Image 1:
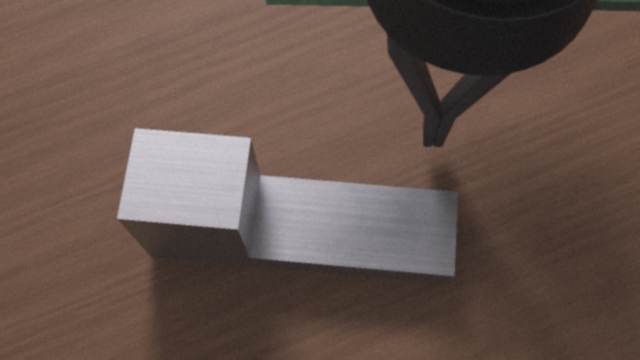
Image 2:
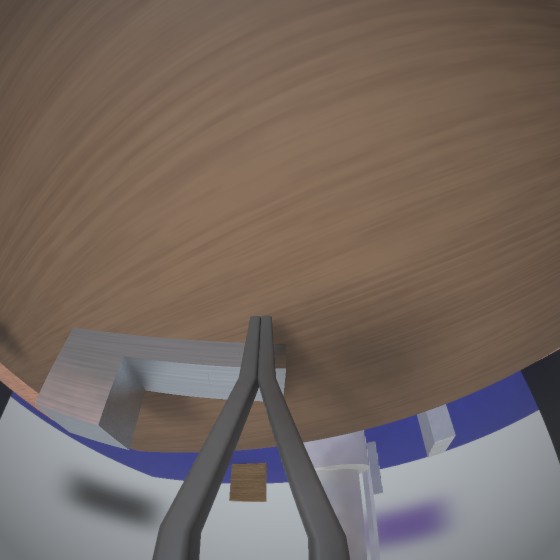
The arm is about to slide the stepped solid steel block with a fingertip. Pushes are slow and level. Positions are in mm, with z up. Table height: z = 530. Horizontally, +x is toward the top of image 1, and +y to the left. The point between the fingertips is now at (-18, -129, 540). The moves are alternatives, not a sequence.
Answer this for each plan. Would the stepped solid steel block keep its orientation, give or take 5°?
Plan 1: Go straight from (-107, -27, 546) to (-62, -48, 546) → Yes.
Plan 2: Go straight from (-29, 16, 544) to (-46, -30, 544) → Yes.
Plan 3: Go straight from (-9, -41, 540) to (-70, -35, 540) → No.
